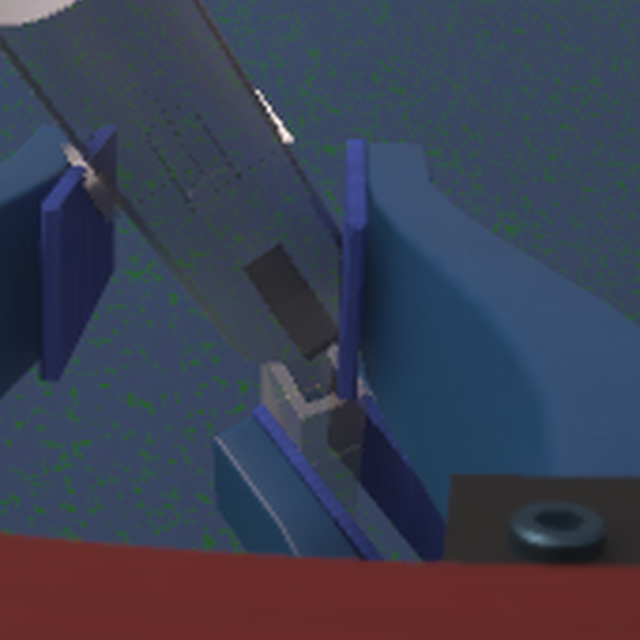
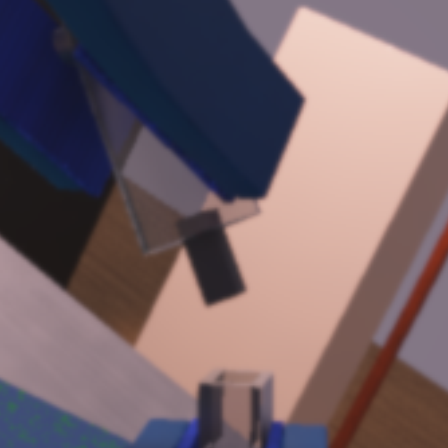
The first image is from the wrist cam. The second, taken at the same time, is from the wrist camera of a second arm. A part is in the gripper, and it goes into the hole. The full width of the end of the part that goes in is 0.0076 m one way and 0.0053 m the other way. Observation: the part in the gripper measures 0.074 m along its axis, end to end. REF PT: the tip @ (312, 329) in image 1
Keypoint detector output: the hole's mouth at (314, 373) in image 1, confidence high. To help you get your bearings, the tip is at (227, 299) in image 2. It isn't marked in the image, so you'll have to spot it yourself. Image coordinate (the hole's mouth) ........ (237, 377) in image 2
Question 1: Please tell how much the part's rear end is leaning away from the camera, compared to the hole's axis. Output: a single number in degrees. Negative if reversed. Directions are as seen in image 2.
6
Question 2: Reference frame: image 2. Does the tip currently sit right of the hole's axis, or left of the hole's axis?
left
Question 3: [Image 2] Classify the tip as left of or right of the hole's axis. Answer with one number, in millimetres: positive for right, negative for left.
-1.8
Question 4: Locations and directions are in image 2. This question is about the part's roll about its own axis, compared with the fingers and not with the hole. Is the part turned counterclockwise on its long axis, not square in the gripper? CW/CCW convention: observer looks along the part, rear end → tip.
yes
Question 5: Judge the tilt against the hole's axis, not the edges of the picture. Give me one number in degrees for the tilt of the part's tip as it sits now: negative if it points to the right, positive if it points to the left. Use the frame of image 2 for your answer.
-21°
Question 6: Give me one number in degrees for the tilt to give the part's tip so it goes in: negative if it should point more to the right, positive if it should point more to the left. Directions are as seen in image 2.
+21°
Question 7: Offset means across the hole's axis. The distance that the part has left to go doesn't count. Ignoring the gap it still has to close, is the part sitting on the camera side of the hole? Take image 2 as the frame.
Yes
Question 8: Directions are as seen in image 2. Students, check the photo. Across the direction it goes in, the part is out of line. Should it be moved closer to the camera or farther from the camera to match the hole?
Farther
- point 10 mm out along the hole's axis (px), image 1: (316, 326)
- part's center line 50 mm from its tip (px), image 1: (151, 96)
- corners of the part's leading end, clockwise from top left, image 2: (205, 307), (215, 302), (247, 291), (239, 295)
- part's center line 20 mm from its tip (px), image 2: (181, 173)
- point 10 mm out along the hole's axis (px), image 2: (238, 312)
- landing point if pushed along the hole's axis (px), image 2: (225, 378)
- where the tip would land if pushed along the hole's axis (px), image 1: (309, 386)
